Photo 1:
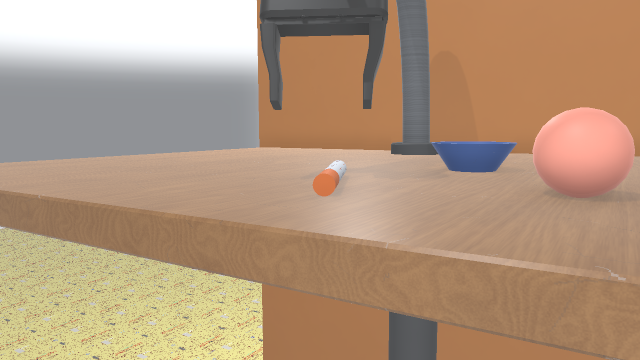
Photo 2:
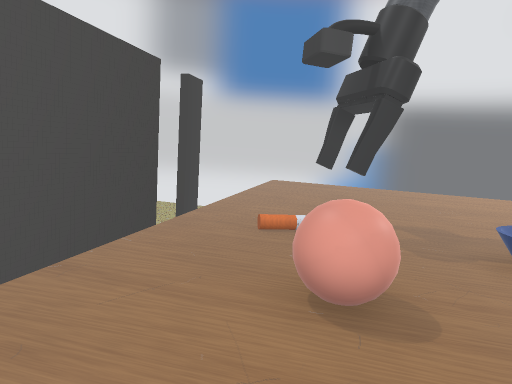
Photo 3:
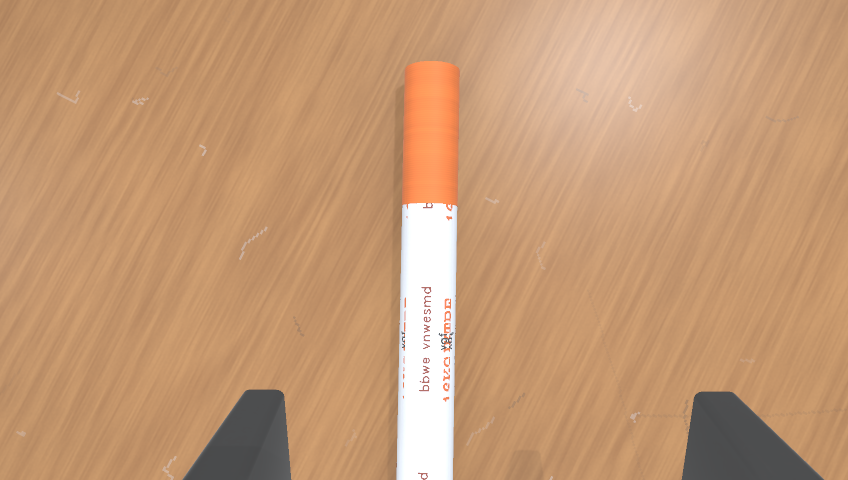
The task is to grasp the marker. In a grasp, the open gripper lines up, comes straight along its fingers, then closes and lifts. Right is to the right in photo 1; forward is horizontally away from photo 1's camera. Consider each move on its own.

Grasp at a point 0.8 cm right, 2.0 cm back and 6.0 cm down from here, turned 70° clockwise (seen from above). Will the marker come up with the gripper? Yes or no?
No

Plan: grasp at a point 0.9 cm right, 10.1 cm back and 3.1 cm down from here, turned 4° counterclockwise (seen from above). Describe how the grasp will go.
The fingers miss it, and close on air.

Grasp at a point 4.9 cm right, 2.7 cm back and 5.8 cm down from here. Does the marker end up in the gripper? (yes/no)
no
